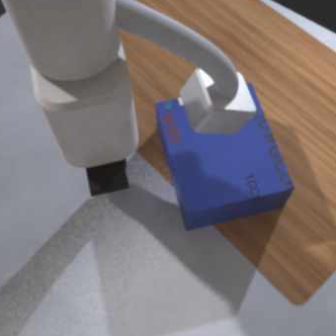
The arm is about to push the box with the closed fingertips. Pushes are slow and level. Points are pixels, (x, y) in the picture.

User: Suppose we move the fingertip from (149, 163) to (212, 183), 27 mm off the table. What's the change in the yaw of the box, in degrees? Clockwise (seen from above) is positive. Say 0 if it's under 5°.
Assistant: -27
